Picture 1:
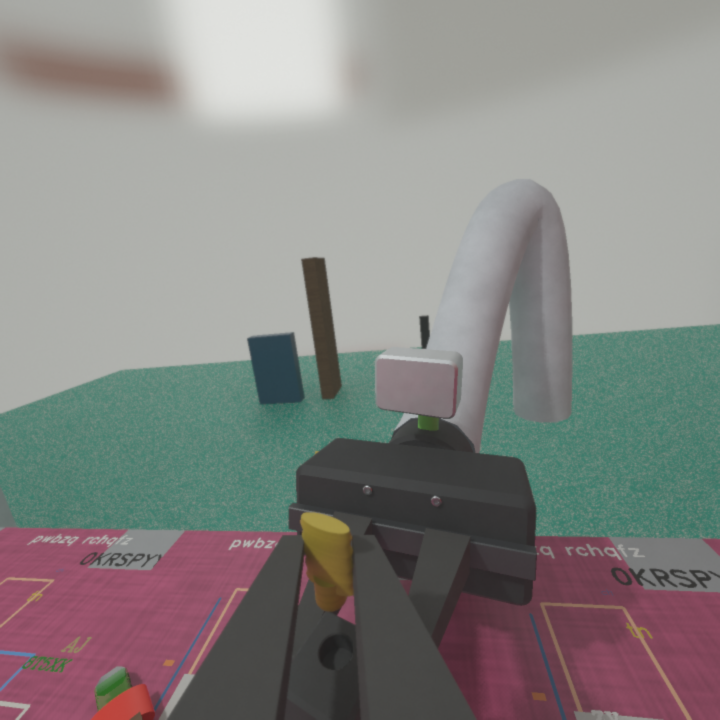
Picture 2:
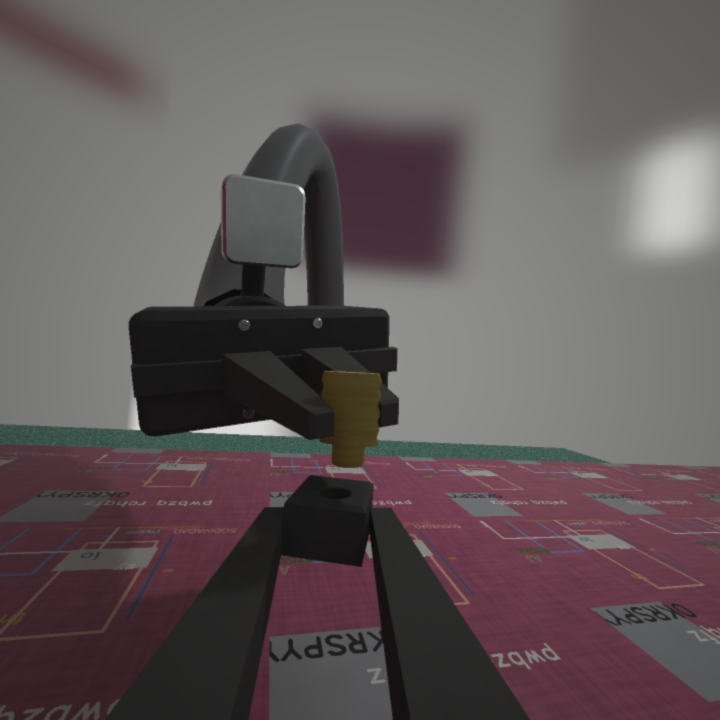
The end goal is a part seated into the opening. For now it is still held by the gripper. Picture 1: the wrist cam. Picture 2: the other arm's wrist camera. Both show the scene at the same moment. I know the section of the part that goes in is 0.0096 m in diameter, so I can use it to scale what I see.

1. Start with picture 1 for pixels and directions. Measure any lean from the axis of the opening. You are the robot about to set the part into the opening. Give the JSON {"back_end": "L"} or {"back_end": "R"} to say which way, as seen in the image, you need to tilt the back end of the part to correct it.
{"back_end": "L"}
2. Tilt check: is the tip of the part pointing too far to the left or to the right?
left
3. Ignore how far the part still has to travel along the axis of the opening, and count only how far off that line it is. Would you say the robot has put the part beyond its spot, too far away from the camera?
Yes
